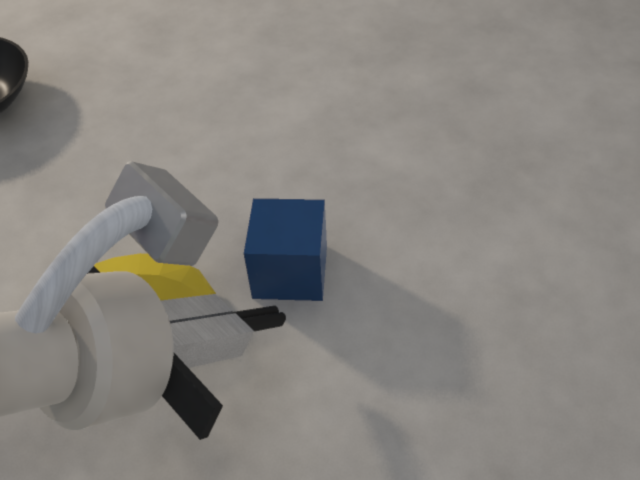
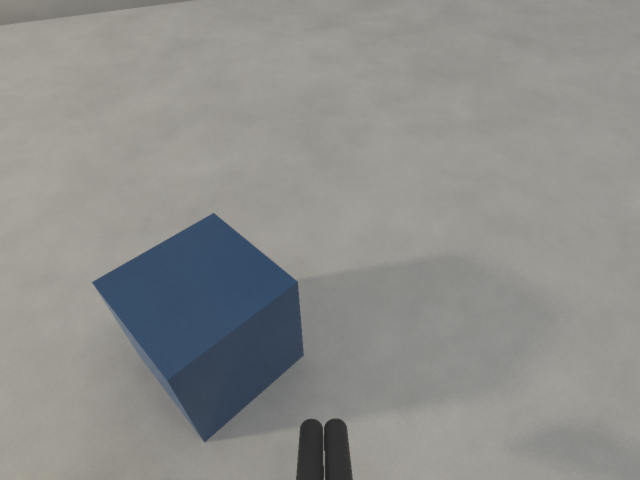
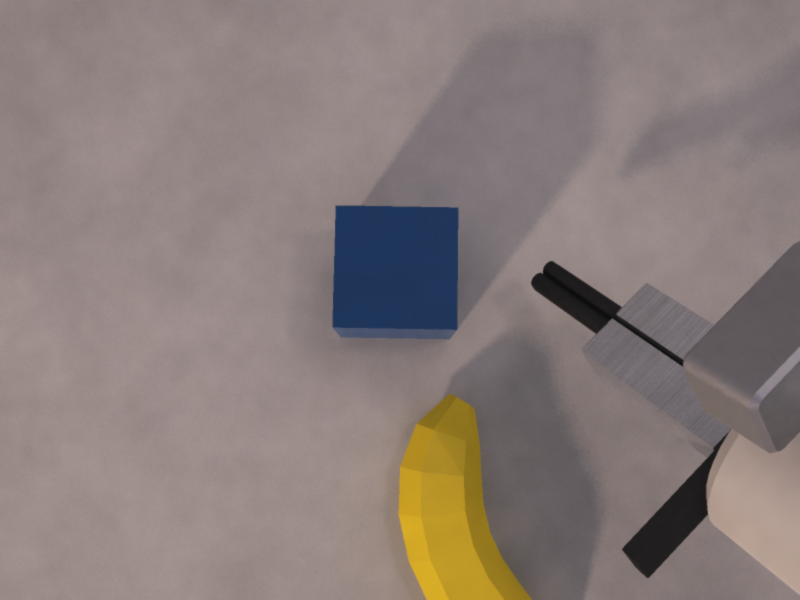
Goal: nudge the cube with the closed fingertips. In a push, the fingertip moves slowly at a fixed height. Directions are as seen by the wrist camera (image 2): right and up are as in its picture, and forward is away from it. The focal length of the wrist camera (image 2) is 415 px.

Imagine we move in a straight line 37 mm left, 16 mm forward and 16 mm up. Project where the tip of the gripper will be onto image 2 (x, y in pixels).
[207, 362]

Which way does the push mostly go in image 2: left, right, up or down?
left

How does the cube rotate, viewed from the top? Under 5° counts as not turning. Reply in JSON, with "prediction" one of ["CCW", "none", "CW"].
{"prediction": "CW"}

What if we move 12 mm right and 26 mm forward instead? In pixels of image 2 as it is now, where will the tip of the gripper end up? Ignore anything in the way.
[356, 398]
